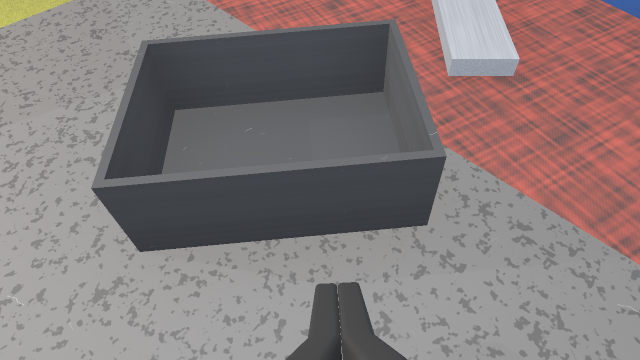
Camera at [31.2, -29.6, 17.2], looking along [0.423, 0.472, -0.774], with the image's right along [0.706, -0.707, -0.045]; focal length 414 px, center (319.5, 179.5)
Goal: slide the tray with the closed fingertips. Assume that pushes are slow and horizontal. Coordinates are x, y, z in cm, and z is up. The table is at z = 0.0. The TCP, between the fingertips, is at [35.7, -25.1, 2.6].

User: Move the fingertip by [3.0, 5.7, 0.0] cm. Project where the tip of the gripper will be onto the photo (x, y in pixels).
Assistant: [292, 171]

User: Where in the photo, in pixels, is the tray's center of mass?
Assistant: [277, 136]

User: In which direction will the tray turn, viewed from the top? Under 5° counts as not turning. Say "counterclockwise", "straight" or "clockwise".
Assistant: straight
